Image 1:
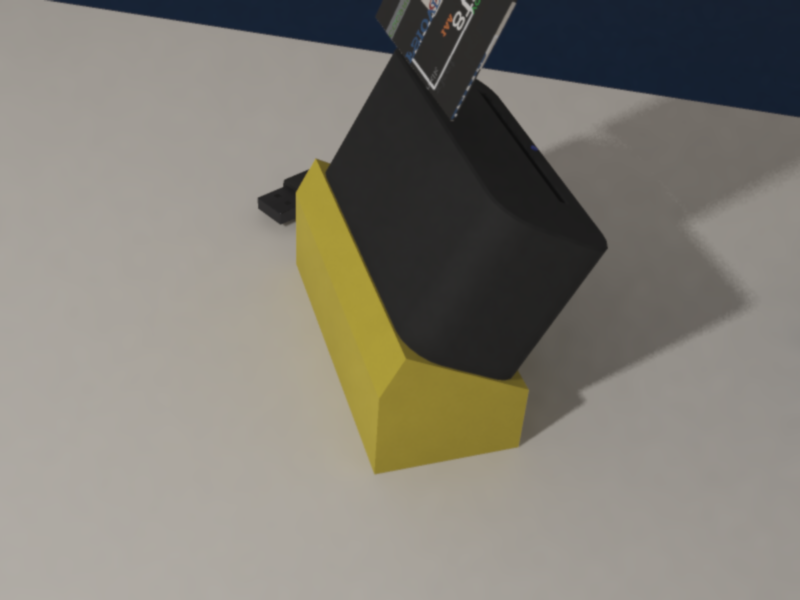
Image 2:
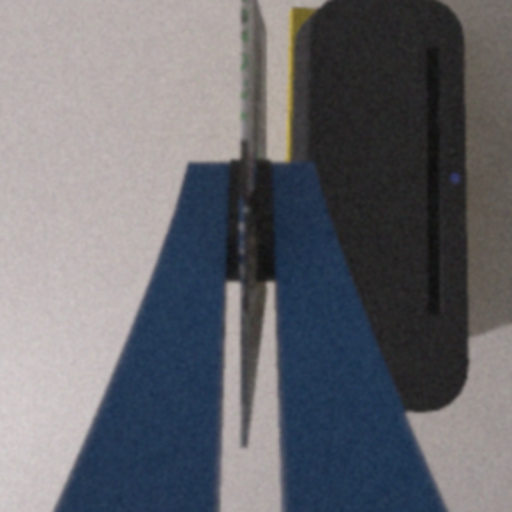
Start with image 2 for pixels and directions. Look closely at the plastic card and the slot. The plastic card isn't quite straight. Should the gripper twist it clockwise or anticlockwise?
clockwise
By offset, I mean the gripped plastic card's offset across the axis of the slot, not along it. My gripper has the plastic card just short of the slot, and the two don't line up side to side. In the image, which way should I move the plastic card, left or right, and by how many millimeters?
Right, 37.0 mm
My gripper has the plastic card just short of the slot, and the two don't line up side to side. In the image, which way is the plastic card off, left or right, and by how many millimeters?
Left, 37.0 mm
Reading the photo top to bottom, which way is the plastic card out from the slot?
Toward the top
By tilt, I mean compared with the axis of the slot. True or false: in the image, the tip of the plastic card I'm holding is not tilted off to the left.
True
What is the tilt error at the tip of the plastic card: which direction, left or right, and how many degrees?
Right, 4°
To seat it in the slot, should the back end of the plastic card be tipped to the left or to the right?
right
